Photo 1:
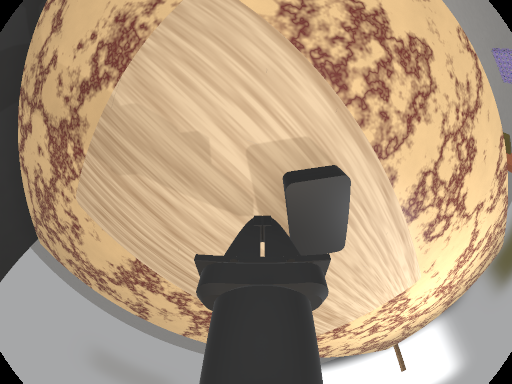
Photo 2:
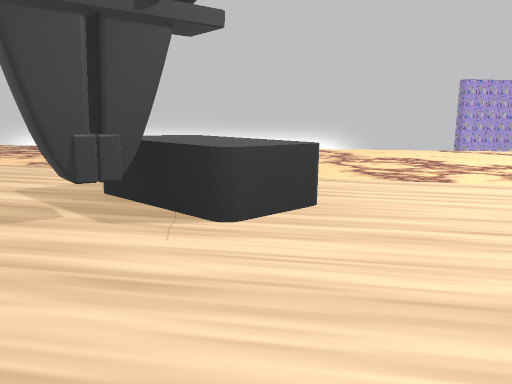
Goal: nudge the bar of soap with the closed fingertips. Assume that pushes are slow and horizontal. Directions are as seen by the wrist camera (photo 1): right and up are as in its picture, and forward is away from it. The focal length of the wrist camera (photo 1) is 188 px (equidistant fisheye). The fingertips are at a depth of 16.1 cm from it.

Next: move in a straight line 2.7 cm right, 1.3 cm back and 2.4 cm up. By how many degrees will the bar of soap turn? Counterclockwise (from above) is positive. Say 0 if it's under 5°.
-28

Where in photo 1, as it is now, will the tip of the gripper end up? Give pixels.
[296, 196]
